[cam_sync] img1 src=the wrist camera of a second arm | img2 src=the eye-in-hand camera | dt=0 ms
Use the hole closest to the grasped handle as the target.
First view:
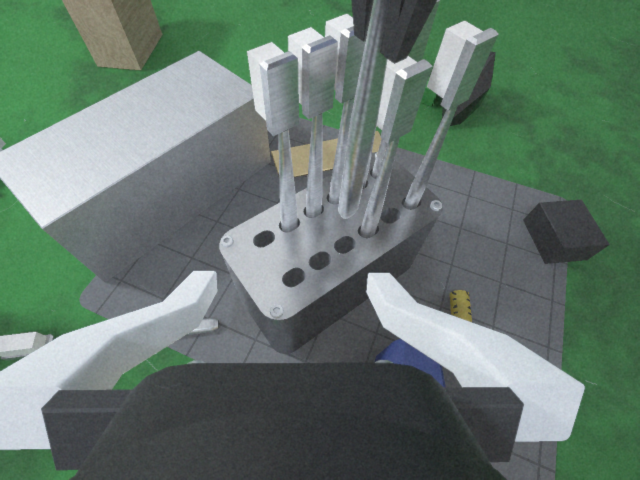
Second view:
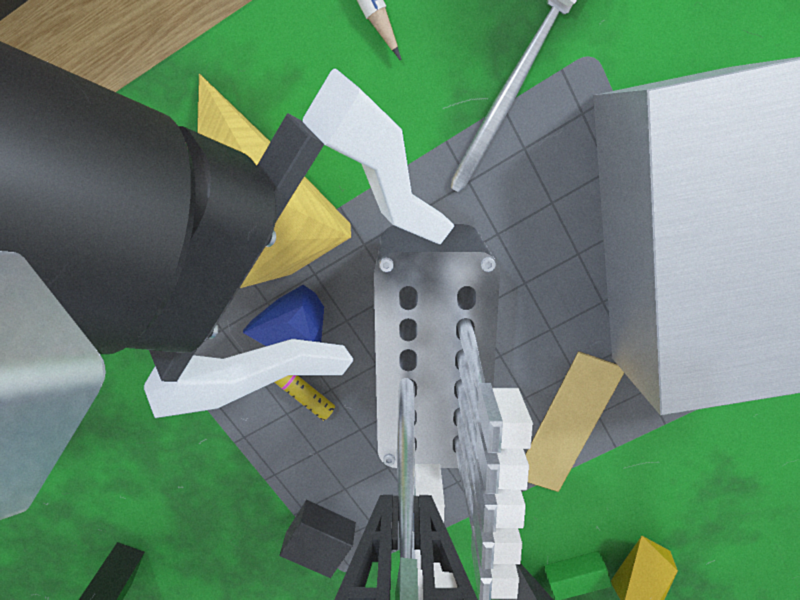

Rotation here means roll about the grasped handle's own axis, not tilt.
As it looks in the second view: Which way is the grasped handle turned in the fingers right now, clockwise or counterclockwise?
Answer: clockwise
